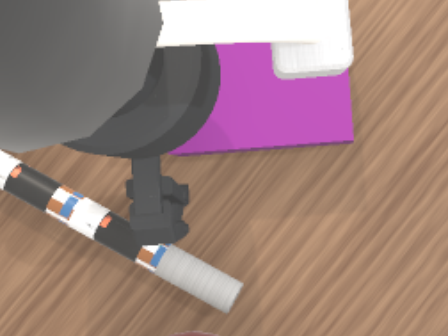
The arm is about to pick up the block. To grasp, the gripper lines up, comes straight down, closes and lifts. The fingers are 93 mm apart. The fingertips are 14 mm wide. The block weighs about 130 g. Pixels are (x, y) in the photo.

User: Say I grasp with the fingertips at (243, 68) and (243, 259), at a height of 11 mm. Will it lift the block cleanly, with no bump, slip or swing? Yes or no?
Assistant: No
